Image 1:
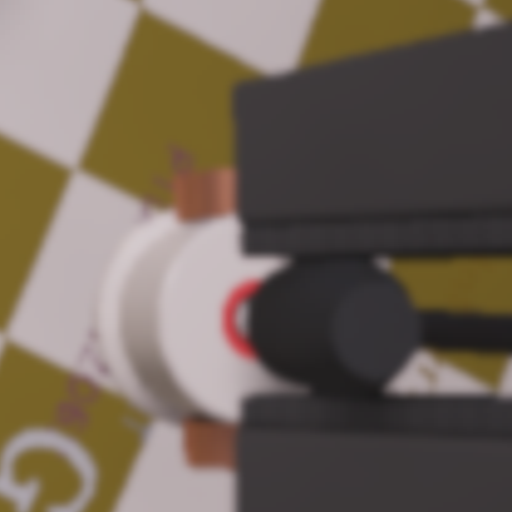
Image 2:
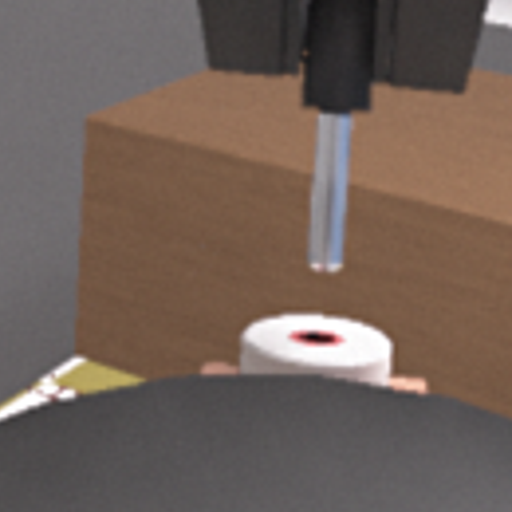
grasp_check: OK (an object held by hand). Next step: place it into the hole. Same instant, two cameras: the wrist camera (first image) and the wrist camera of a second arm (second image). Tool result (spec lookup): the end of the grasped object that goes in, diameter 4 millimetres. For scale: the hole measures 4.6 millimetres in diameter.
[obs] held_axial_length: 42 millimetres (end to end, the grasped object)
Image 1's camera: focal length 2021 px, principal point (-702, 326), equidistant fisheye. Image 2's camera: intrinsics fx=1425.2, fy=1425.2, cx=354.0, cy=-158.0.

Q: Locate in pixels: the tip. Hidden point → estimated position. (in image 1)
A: (261, 318)
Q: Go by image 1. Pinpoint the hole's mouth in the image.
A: (259, 319)
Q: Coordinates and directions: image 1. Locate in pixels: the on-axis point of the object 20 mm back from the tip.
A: (308, 323)
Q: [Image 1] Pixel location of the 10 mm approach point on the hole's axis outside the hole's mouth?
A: (291, 320)
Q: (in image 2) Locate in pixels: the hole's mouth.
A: (317, 338)
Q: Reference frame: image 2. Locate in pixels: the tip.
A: (324, 267)
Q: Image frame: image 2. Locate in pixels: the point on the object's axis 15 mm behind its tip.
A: (333, 135)
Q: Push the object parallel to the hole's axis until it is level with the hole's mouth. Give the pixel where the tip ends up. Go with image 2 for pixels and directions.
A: (319, 333)
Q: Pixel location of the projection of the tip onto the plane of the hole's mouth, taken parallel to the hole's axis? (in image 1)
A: (238, 318)
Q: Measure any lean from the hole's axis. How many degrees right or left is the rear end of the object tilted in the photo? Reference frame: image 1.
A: 5.2° left.
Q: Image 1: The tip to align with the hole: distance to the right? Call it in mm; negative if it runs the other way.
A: 2
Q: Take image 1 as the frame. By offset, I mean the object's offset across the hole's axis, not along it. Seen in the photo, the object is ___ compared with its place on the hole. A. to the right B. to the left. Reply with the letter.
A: B
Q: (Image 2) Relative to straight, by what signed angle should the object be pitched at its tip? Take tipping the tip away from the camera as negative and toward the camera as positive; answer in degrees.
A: -5.2°
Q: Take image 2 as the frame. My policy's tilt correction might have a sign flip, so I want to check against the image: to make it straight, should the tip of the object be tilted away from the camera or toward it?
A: The tip should be tilted away from the camera.
